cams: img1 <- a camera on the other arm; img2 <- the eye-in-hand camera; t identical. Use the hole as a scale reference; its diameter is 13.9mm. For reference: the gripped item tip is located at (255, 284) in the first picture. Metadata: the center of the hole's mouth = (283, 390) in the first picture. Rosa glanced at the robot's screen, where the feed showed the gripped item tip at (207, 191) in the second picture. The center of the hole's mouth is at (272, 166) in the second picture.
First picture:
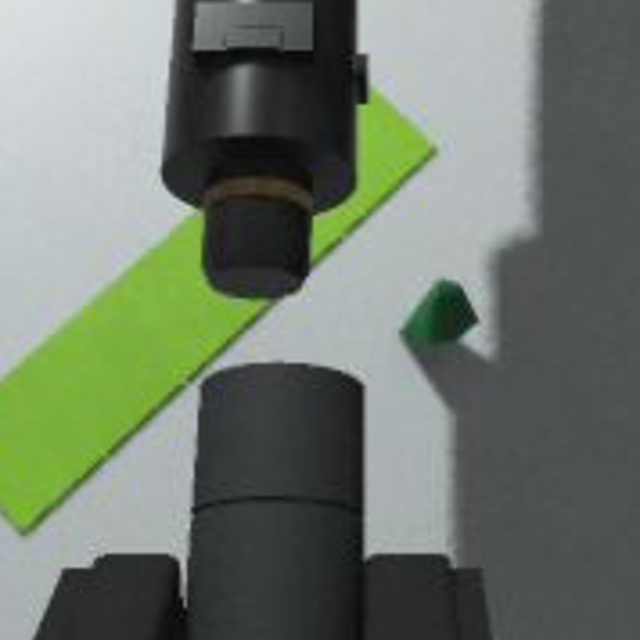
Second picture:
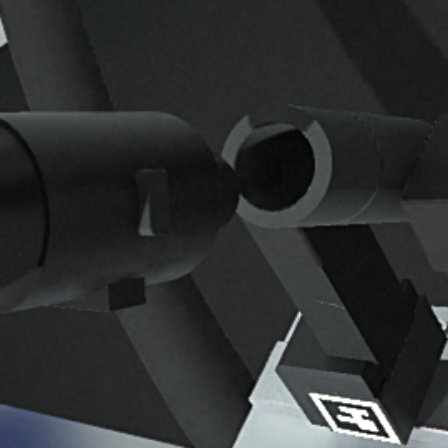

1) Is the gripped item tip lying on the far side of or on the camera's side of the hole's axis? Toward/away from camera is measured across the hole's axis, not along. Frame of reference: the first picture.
Camera's side
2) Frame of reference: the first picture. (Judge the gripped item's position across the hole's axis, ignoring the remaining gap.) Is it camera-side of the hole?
Yes.
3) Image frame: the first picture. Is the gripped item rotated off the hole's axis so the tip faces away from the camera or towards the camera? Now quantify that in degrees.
Away, 3°
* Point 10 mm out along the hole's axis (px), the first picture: (286, 311)
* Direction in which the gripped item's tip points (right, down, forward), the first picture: [0.00, 0.91, -0.40]
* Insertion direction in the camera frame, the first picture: [0.00, 0.89, -0.46]
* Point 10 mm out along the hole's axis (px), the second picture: (234, 165)
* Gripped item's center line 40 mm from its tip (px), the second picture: (11, 211)
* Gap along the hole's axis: 12.0 mm
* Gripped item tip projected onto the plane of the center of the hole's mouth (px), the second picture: (253, 191)
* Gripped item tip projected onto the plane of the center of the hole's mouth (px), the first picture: (250, 379)
